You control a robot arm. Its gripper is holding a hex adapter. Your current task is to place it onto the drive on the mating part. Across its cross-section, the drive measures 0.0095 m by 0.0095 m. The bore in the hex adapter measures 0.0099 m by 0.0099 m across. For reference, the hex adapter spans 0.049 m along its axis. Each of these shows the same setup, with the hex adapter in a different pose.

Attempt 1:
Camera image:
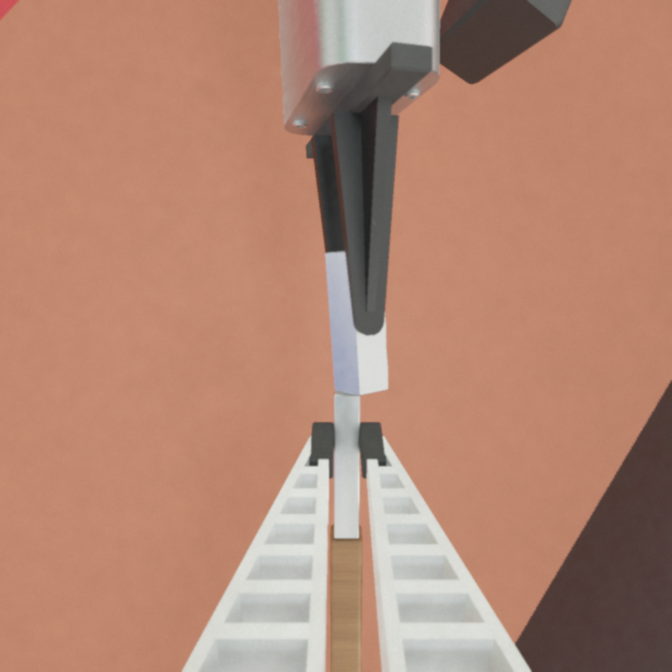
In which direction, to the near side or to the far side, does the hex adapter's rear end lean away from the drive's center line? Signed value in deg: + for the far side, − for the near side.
-3
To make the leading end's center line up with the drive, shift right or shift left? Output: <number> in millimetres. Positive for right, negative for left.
-5.7
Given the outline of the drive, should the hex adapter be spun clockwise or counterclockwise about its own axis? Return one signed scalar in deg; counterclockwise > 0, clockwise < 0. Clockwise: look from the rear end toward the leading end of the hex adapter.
-23
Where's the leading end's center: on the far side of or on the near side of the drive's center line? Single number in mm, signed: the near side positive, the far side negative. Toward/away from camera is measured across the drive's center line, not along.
-0.8
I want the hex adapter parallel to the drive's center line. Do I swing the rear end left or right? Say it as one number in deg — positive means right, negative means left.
4
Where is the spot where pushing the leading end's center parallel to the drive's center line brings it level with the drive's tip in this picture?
(362, 390)

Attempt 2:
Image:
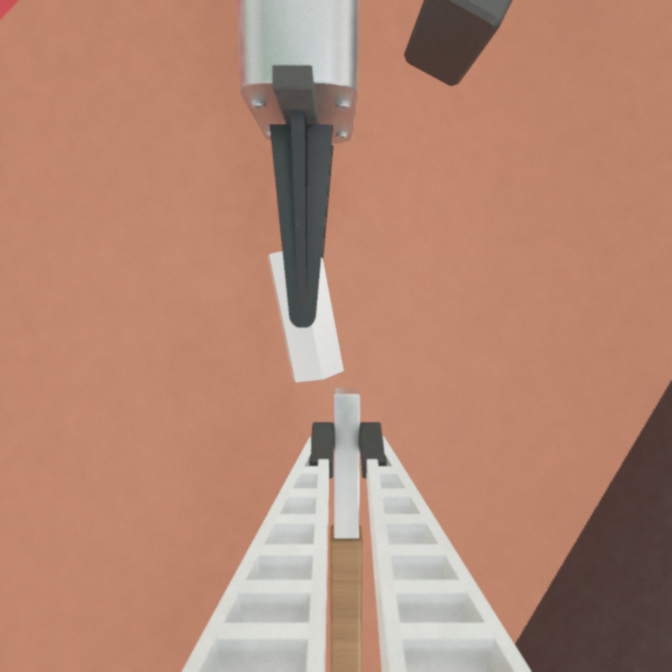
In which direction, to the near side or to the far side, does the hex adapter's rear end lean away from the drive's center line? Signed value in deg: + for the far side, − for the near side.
1
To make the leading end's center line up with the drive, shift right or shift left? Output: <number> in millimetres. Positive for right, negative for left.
11.2
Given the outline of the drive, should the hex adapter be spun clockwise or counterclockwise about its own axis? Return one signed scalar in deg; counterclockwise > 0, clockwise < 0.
17
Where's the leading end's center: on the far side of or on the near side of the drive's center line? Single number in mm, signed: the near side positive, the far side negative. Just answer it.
-12.6
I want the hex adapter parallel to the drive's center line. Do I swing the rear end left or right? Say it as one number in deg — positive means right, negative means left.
11
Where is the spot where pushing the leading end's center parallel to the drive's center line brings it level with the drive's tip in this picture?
(317, 382)
